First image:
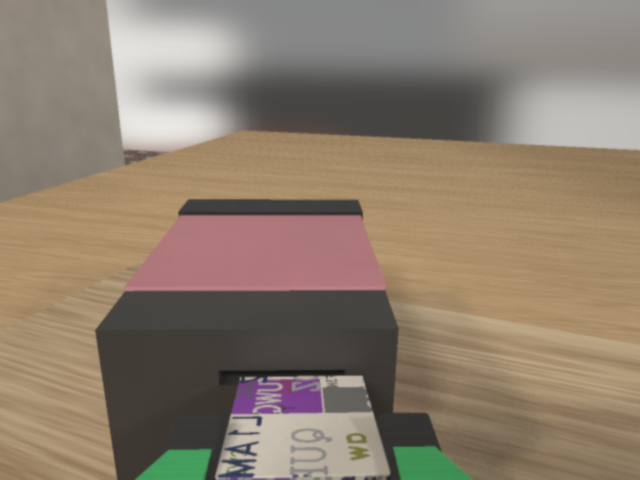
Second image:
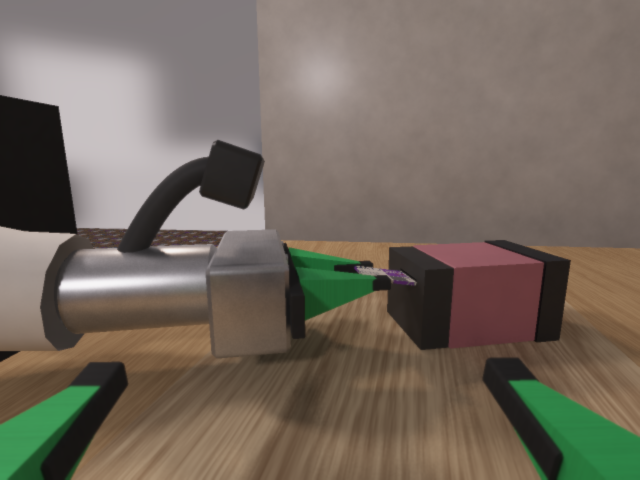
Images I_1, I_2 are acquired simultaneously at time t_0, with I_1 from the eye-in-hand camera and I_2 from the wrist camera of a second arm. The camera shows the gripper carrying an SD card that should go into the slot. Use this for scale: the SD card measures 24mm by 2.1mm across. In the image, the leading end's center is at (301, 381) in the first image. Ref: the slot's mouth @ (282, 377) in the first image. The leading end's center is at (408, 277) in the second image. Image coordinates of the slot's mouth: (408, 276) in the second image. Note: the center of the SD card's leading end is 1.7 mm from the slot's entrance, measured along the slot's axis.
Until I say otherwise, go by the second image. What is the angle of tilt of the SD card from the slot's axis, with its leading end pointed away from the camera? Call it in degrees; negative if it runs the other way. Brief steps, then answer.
If it were straight, the SD card would be seen about 67° from end-on
It's seen about 64° from end-on
Its back end leans 67 - 64 = 3° nearer to the camera, so its leading end points further from the camera
Answer: 3
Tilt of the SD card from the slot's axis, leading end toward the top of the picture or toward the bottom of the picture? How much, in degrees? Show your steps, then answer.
Leading end at (408, 277)
30 mm back along its center line: (362, 273)
If it were straight, that would be at (361, 280)
The difference has a component of 7.6 px toward the top of the picture
At about 1.64 px/mm, that's 7.6 / 1.64 = 4.6 mm
Its back end leans asin(4.6 / 30) = 9° that way, so its leading end points toward the bottom of the picture
Answer: down, 9 degrees
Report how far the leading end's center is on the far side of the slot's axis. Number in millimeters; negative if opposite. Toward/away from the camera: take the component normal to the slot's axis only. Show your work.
The second image: leading end at (408, 277), slot at (408, 276)
The first image: leading end at (301, 381), slot at (282, 377)
Let g be the gap along the axis, d the offset away from the second image's camera, and s the offset downward in the second image
s ≈ 1.0 mm
In the second image it looks 0.1 mm out along the axis: 0.92 g + 0.38 d = 0.1
In the first image it looks 3.9 mm across the axis (right is positive): -0.92 d + 0.39 s = 3.9
Solving: g = 1.7 mm, d = -3.8 mm
Answer: -3.8
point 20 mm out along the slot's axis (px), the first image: (277, 447)
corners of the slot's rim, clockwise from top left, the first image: (218, 370), (345, 369), (344, 384), (219, 385)
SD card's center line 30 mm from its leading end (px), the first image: (303, 473)
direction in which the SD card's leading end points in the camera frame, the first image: [-0.04, -0.17, 0.99]
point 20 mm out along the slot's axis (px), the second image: (378, 278)
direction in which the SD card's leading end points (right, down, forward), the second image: [0.97, 0.12, 0.20]
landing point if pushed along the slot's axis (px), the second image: (410, 277)
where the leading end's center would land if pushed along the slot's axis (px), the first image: (301, 376)
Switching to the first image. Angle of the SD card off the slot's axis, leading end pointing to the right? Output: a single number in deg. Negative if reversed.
0
